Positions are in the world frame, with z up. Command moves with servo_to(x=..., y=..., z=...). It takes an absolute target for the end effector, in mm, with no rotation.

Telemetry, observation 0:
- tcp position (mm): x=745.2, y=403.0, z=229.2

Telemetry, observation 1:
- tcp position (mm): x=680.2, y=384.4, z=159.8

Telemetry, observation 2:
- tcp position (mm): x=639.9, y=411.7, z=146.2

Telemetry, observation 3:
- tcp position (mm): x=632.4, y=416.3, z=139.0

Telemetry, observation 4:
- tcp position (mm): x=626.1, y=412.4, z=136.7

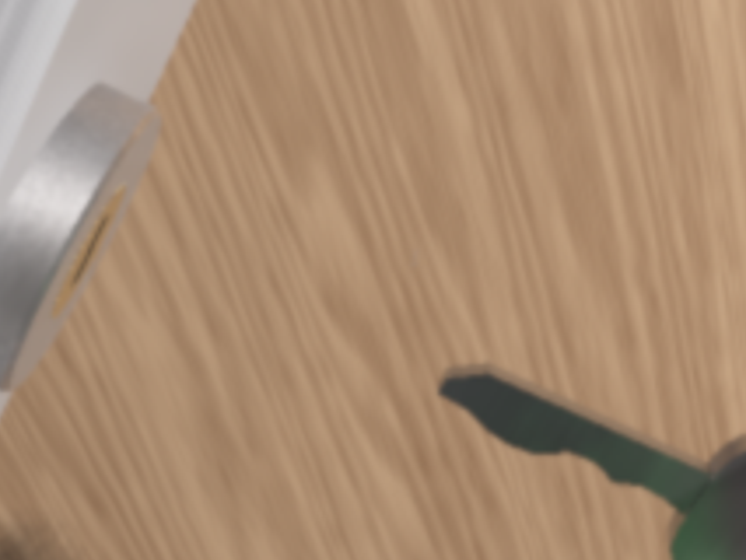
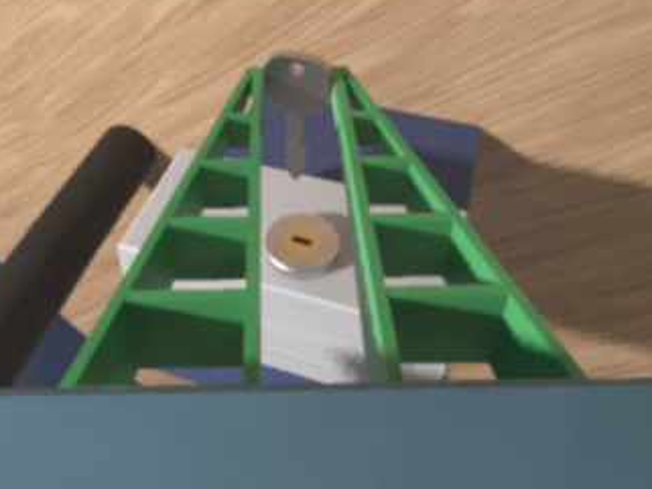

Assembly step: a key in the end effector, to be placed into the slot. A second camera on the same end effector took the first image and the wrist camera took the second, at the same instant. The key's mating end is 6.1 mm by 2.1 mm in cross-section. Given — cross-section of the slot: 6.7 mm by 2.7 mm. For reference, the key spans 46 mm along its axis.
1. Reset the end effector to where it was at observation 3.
servo_to(x=632.4, y=416.3, z=139.0)
